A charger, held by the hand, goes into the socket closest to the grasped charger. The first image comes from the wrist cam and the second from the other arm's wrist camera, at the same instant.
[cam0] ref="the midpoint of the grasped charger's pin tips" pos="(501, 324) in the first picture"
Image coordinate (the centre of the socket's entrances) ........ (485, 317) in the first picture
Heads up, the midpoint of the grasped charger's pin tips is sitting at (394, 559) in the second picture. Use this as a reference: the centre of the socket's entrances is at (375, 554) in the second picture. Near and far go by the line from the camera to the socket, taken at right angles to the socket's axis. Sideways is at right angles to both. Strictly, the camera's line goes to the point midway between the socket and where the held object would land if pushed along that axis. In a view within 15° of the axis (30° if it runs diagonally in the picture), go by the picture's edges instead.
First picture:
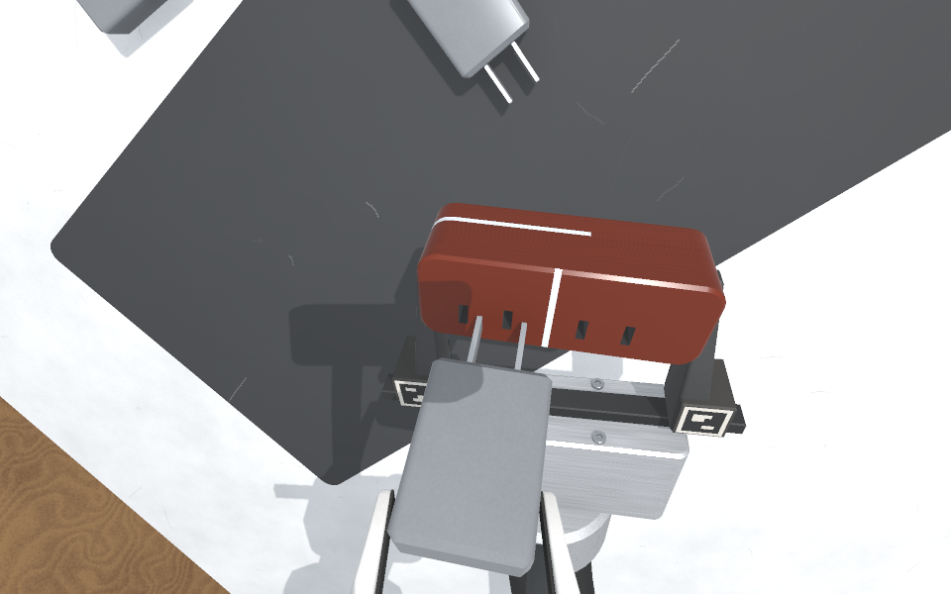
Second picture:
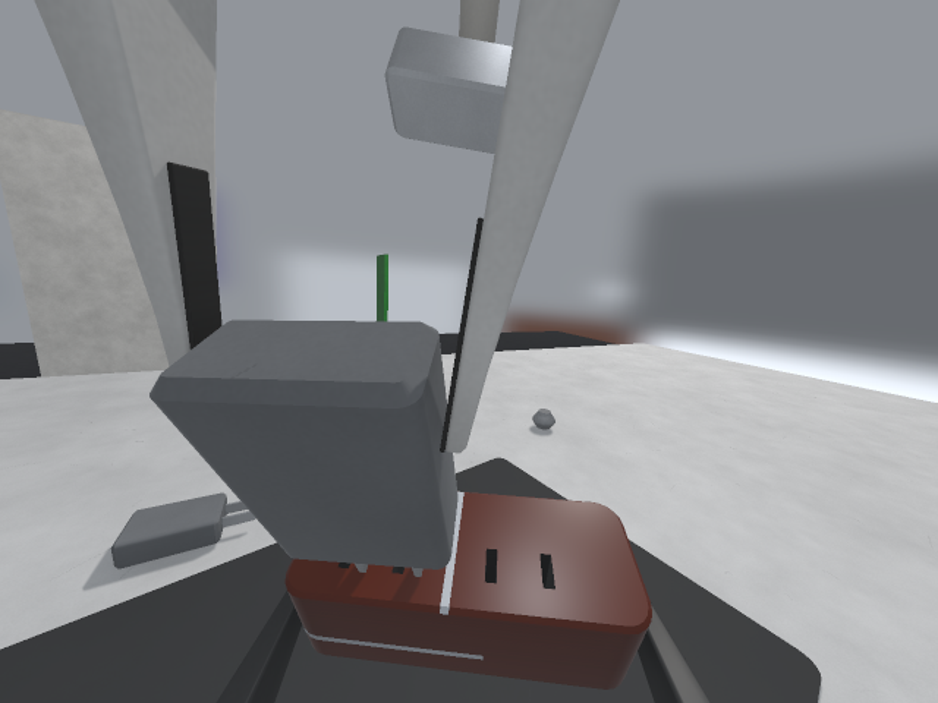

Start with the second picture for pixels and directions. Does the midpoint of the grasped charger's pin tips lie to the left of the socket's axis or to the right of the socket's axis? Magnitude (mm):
4 mm right

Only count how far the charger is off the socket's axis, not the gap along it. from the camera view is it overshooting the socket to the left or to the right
to the right

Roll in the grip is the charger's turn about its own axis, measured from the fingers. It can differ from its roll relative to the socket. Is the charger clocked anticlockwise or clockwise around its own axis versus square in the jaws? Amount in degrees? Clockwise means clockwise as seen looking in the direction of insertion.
2° anticlockwise

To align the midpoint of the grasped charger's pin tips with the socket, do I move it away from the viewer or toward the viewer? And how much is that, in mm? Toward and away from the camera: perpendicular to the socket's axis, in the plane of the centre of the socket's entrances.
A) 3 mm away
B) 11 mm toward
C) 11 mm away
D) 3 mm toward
A

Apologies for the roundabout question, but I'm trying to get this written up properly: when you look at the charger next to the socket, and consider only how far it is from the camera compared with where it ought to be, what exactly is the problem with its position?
It's too close to the camera

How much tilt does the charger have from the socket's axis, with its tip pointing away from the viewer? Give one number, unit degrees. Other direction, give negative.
8

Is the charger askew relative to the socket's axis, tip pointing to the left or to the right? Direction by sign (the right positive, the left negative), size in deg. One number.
6

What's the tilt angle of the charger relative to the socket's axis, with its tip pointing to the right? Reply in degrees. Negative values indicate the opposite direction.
6

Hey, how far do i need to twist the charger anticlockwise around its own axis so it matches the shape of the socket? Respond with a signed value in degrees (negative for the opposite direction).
0
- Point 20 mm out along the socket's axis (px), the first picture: (474, 371)
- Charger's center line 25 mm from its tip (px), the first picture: (487, 404)
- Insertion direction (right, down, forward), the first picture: [0.16, -0.67, 0.72]
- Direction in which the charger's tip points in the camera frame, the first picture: [0.18, -0.79, 0.59]
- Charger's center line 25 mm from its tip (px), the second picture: (370, 503)
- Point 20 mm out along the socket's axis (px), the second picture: (363, 495)
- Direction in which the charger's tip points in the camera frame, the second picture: [0.04, 0.80, 0.59]
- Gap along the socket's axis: 1 mm
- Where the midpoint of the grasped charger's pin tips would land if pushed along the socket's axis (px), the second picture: (394, 561)
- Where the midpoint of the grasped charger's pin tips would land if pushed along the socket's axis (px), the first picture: (502, 322)

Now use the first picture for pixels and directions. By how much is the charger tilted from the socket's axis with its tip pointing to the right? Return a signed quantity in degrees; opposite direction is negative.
1

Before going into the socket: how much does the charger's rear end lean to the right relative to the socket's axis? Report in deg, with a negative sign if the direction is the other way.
-1

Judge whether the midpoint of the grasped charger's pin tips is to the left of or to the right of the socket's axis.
Right
